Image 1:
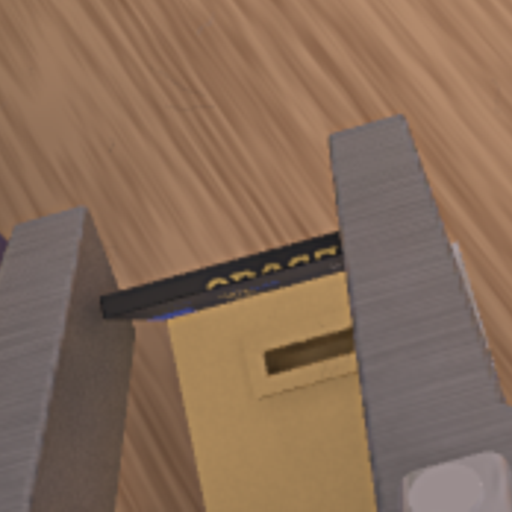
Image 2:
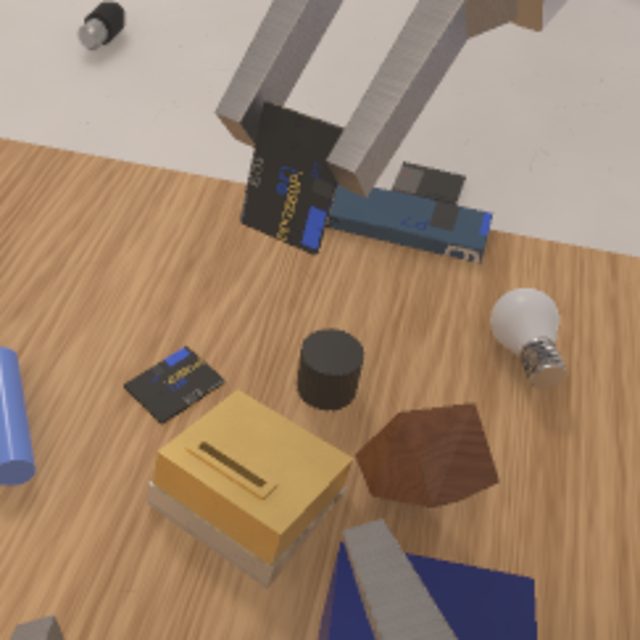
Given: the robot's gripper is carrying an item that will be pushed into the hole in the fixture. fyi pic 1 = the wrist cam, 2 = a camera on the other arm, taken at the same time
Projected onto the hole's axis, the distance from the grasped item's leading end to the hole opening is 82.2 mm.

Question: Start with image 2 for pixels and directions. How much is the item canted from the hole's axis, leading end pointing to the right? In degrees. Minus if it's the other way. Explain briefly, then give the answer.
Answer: Leading end at (278, 238)
30 mm back along its center line: (304, 124)
If it were straight, that would be at (302, 128)
The difference has a component of 1.7 px to the right
At about 4.17 px/mm, that's 1.7 / 4.17 = 0.4 mm
Its tail end leans asin(0.4 / 30) = 1° that way, so its leading end points to the left
=> -1
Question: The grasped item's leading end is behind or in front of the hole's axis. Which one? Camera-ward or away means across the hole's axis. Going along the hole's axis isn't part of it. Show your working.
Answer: Leading end at (278, 238), hole at (231, 463)
Gap along the axis ≈ 82.2 mm
Pushed straight in, it lands at (229, 459)
Its miss has a component of 4.1 px away from the viewer
Scale that way ≈ 2.17 px/mm
Offset = 4.1 / 2.17 = 1.9 mm
=> Behind
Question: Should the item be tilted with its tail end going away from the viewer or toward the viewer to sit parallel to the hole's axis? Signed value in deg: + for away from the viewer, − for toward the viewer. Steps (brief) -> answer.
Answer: If it were straight, the item would be seen about 62° from end-on
It's seen about 68° from end-on
Its tail end leans 68 - 62 = 6° away from the viewer, so its leading end points toward the viewer
=> -6
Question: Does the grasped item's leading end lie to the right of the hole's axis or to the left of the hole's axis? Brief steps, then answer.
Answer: Leading end at (278, 238), hole at (231, 463)
Gap along the axis ≈ 82.2 mm
Pushed straight in, it lands at (229, 459)
Its miss has a component of 2.9 px to the left
Scale that way ≈ 3.07 px/mm
Offset = 2.9 / 3.07 = 0.9 mm
=> Left
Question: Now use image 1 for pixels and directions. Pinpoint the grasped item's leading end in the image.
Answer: (263, 283)
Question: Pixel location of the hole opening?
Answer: (340, 343)
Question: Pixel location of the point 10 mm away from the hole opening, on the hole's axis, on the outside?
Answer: (332, 337)
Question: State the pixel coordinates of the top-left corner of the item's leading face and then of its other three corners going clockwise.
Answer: (159, 301), (364, 245), (369, 264), (163, 320)
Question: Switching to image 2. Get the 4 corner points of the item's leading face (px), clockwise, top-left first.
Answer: (238, 223), (243, 221), (319, 254), (315, 256)
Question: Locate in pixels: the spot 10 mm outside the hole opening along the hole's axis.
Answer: (236, 441)
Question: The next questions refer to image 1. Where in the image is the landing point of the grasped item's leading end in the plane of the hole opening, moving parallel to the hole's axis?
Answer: (352, 348)
